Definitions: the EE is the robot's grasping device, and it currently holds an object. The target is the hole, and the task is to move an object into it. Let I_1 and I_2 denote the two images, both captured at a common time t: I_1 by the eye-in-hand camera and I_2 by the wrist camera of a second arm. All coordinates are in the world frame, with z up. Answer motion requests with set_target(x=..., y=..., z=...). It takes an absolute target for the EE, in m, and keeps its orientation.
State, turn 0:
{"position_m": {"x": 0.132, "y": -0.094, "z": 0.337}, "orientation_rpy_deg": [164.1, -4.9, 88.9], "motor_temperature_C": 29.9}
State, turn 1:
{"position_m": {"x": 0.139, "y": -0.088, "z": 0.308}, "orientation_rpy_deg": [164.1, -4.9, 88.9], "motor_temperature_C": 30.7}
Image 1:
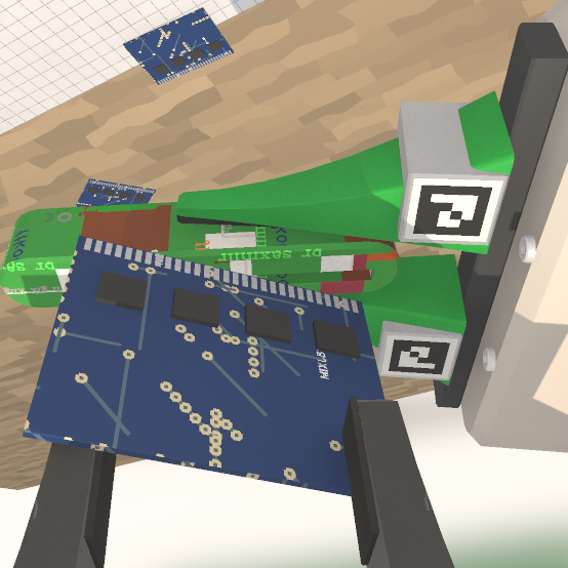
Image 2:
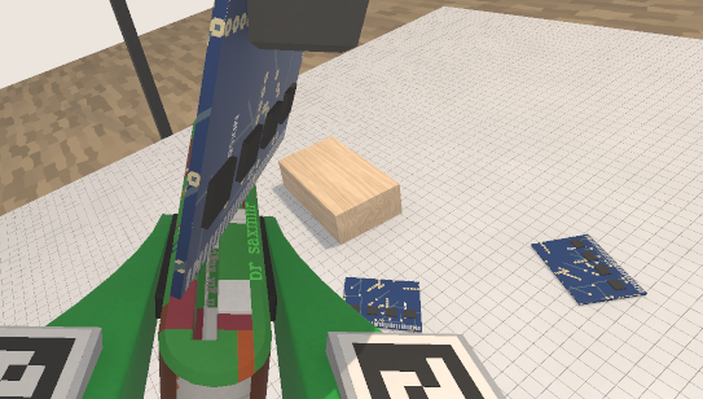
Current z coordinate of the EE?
0.308
